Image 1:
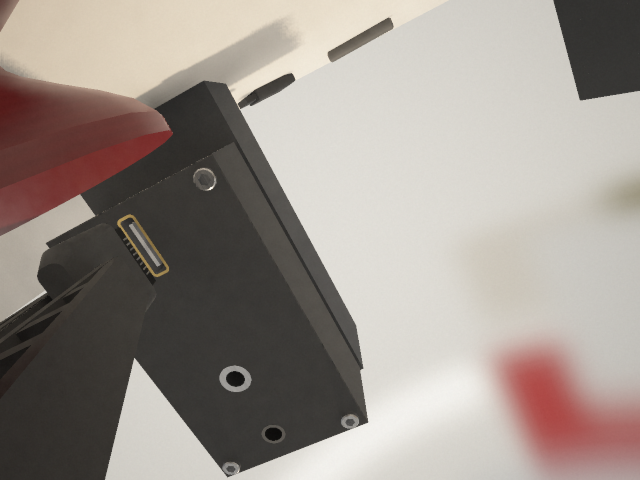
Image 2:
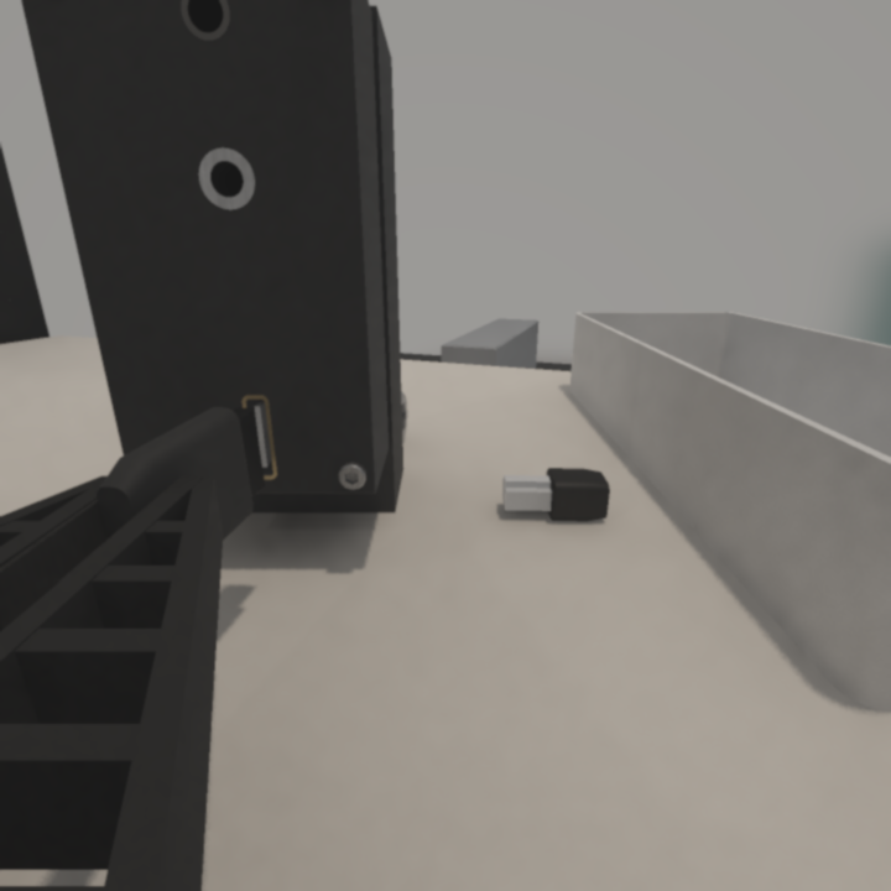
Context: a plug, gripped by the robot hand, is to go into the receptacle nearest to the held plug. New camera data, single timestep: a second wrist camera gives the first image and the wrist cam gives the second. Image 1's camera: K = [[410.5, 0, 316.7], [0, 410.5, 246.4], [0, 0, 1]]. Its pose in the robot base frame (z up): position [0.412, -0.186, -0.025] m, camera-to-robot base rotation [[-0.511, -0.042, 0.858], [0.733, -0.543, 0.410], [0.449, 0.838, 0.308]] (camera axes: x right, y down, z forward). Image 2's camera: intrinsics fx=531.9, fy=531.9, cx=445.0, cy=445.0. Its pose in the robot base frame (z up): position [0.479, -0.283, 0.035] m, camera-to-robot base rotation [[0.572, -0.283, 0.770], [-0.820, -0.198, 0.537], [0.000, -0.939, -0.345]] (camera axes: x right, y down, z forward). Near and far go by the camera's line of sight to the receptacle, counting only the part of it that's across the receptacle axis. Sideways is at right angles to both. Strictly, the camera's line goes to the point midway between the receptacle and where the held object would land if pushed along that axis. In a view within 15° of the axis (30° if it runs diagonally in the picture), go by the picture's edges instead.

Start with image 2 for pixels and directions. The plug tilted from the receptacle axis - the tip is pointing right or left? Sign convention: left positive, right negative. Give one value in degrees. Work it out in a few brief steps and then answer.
Tip at [251, 448]
10 mm back along its center line: [228, 465]
If it were straight, that would be at [236, 464]
The difference has a component of 8.3 px left
At about 4.58 px/mm, that's 8.3 / 4.58 = 1.8 mm
Its rear end leans asin(1.8 / 10) = 10° that way, so its tip points right
Answer: -10
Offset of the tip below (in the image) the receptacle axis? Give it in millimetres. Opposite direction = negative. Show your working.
Tip at [251, 448], receptacle at [260, 438]
Gap along the axis ≈ 8.0 mm
Pushed straight in, it lands at [262, 436]
Its miss has a component of 1.6 px up in the image
Scale that way ≈ 3.81 px/mm
Offset = 1.6 / 3.81 = 0.4 mm
Answer: -0.4
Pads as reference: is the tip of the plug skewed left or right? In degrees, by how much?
10° right
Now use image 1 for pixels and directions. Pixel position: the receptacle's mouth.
[143, 246]
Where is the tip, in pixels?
[132, 257]
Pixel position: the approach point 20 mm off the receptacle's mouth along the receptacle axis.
[115, 271]
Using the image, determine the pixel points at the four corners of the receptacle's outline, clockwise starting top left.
[119, 222], [131, 216], [167, 269], [155, 275]
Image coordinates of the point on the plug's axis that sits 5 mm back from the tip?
[127, 261]
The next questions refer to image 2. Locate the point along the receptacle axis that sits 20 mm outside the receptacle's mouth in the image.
[229, 469]
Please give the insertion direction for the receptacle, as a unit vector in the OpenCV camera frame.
[0.00, -0.35, 0.94]
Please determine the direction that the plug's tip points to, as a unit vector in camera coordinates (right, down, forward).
[0.18, -0.38, 0.91]
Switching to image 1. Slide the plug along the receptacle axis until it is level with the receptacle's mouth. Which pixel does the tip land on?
[142, 248]
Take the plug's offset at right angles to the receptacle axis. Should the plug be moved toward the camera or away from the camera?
toward the camera
